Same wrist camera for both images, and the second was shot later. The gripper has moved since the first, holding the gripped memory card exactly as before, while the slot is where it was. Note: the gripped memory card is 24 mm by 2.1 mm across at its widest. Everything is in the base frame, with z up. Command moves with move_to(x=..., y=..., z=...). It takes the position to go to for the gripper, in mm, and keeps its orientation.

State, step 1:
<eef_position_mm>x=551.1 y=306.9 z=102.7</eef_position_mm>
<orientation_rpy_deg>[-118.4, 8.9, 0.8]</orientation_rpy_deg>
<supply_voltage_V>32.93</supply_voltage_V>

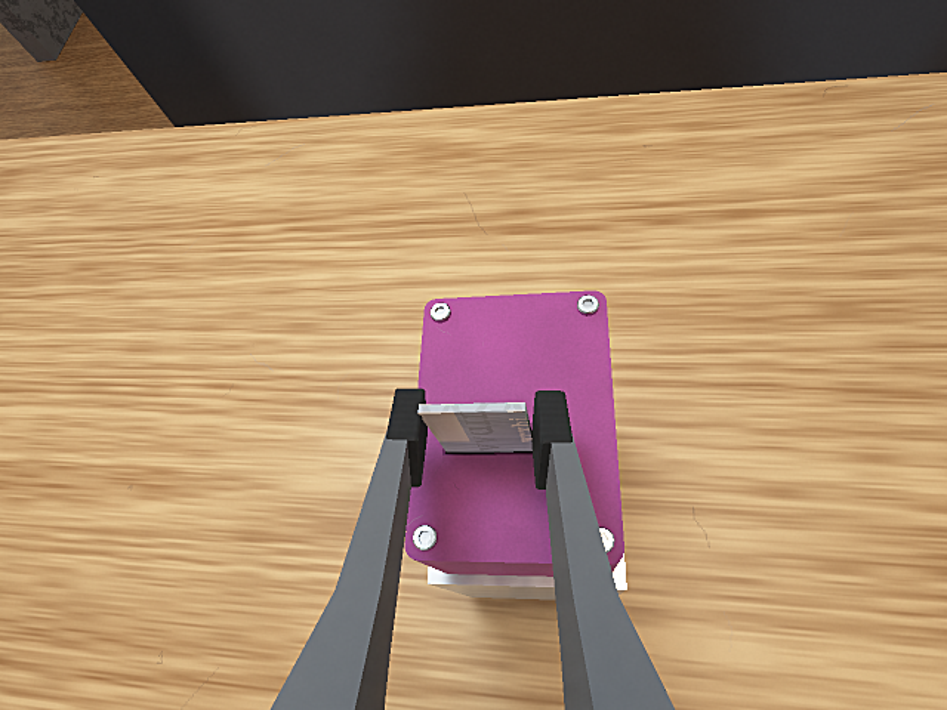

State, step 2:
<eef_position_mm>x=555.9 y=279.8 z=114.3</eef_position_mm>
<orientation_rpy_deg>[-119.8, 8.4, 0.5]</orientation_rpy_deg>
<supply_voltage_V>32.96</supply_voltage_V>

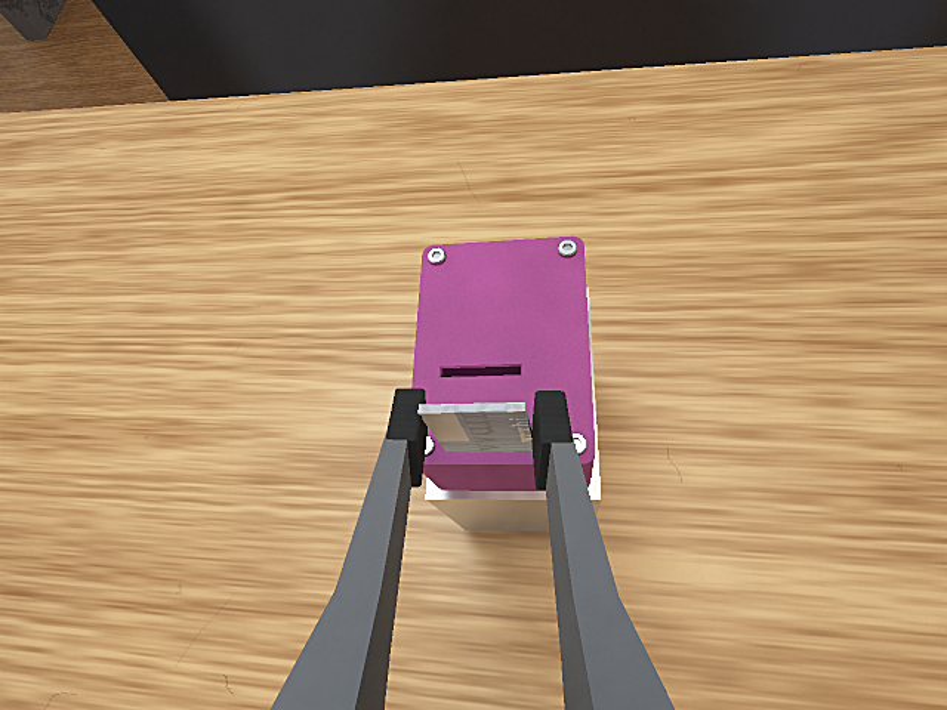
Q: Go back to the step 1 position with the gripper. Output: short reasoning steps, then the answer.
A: Now at x=555.9 y=279.8 z=114.3
Move by x=-4.8 y=27.1 z=-11.6
x: 555.9 - 4.8 = 551.1
y: 279.8 + 27.1 = 306.9
z: 114.3 - 11.6 = 102.7
=> move_to(x=551.1, y=306.9, z=102.7)
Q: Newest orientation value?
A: [-119.8, 8.4, 0.5]
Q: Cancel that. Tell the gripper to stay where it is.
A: move_to(x=555.9, y=279.8, z=114.3)
